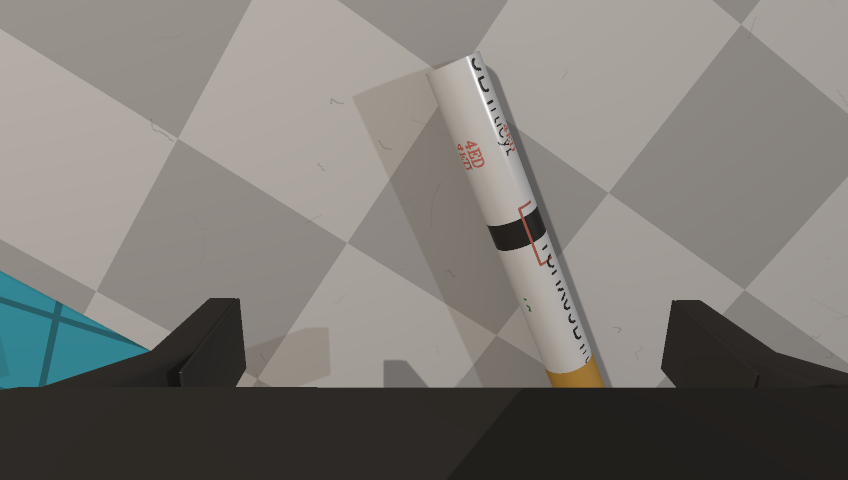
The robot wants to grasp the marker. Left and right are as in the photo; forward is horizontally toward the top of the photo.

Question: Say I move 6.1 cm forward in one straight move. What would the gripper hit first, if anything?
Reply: Nothing
